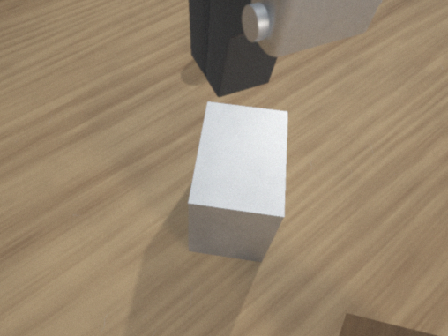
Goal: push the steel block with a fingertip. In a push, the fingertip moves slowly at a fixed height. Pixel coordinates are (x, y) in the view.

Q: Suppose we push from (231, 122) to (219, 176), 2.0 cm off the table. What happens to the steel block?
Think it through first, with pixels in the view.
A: In the view, it goes mostly down.
The center of mass is at (235, 184). Projected to the push's height, it's at (233, 194).
The push's line passes left of the center of mass.
Pushing down, left of the center of mass, turns it counterclockwise.
Answer: It slides, and turns counterclockwise by about 10° (seen from above).
